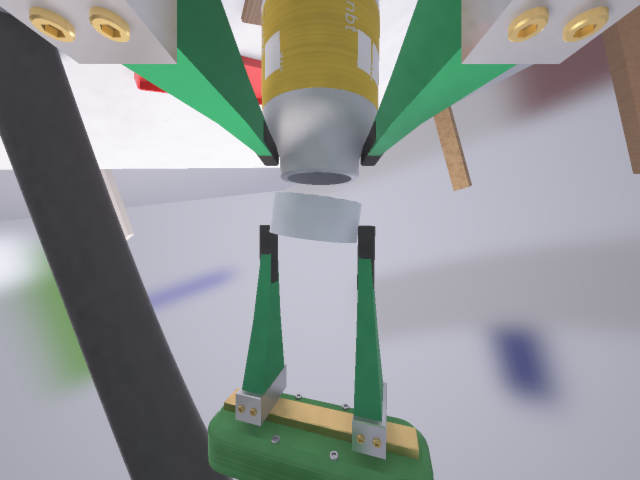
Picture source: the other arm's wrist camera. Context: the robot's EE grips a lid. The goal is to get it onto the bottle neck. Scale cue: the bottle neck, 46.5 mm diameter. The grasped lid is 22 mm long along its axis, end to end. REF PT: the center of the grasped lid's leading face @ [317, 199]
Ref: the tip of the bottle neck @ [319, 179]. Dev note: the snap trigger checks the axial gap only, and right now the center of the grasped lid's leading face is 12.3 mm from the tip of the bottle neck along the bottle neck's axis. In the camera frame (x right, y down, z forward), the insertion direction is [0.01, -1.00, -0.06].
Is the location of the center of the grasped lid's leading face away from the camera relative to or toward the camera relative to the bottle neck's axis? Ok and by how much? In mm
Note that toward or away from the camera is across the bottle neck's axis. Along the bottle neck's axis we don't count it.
Can't tell exactly from this view: probably between 12.0 mm toward and 1.0 mm away. A closer look or another angle would help.

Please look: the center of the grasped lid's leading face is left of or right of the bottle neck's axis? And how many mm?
left, 0.8 mm

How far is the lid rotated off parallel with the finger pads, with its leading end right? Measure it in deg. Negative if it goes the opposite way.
7

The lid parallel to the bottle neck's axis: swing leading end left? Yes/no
yes
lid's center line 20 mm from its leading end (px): [313, 233]
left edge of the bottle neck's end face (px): [282, 179]
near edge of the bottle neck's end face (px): [319, 170]
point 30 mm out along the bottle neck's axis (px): [319, 229]
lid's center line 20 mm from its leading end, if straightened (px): [317, 233]
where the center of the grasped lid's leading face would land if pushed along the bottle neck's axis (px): [318, 178]
